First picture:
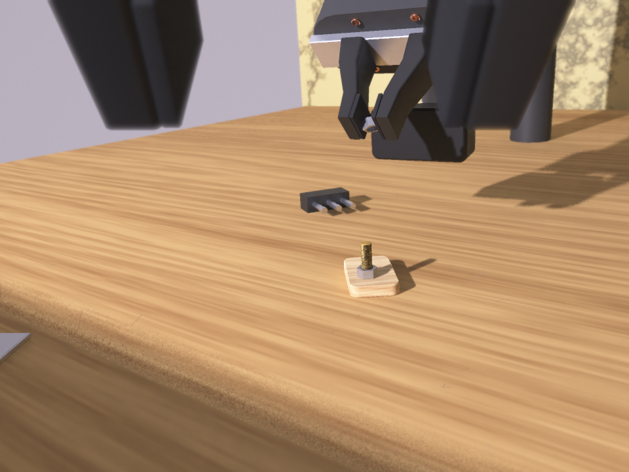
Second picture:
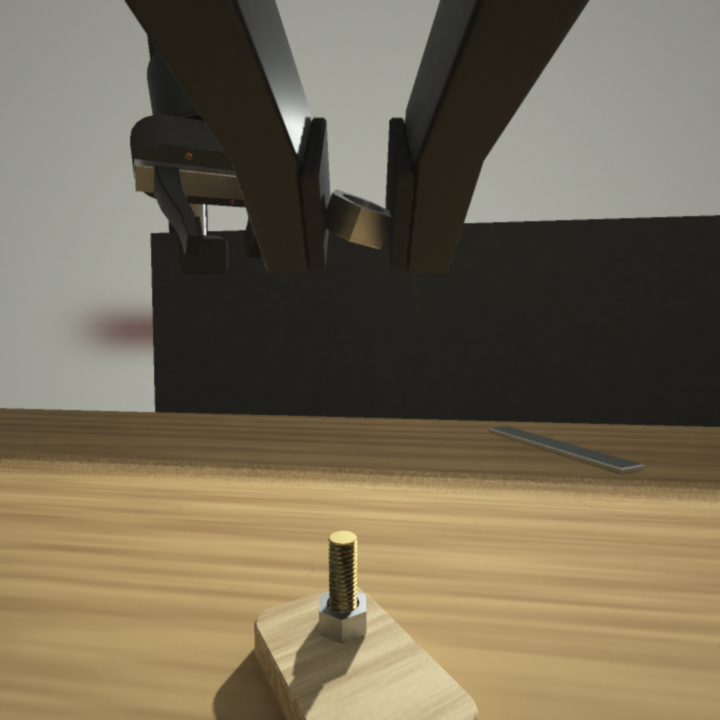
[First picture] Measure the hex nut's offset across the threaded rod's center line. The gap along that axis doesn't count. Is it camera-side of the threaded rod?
No.

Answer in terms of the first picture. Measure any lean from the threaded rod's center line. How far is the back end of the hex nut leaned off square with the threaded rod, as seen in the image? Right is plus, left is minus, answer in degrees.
-10°

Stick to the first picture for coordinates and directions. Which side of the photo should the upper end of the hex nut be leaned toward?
The right.

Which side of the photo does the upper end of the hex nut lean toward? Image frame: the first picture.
The left.

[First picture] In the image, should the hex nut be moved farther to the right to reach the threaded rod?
No

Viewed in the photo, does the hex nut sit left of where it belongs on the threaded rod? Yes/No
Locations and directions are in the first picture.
No

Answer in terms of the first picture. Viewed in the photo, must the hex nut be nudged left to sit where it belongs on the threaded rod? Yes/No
Yes

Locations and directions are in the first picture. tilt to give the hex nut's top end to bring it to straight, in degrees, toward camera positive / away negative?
+30°

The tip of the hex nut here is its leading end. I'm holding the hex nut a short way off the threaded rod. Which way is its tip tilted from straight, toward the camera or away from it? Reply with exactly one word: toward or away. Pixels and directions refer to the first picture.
toward
